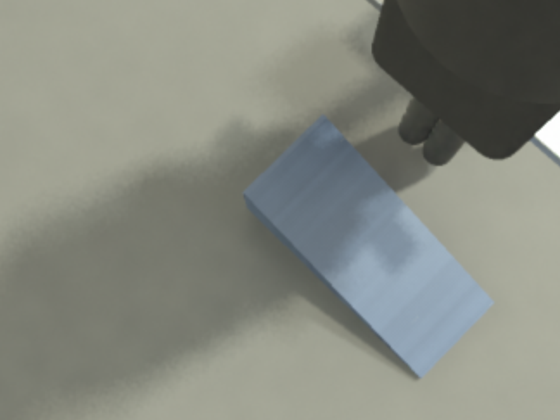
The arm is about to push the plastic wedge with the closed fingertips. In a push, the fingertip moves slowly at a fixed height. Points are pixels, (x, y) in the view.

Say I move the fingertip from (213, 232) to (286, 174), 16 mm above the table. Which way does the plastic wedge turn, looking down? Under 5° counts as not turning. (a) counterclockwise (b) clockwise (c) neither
b

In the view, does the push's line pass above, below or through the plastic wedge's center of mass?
Above it

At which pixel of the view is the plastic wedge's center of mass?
(346, 227)

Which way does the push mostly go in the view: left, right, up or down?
right
